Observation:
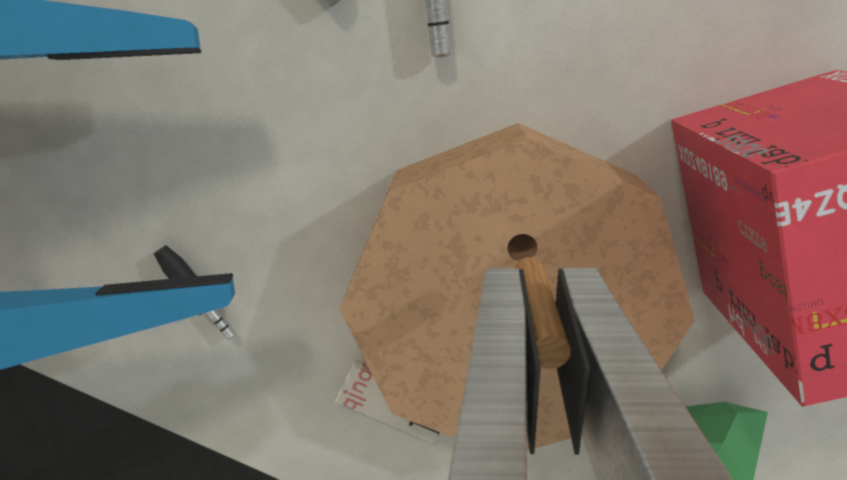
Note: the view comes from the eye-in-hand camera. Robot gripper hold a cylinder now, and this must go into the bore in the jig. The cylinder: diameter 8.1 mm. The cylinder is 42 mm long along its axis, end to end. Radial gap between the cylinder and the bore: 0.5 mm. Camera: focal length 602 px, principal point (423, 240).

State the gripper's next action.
It's lined up and straight, so guide it straight in.
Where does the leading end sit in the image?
(528, 270)
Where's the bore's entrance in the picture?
(522, 247)
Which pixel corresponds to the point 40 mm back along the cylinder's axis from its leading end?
(549, 346)
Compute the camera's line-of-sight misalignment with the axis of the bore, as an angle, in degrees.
23°
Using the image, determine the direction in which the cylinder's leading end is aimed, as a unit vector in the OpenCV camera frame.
[0.05, -0.36, 0.93]
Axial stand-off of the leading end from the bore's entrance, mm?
17.1 mm
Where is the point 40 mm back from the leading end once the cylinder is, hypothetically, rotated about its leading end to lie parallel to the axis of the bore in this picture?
(549, 346)
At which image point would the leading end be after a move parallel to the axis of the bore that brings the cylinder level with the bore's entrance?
(522, 247)
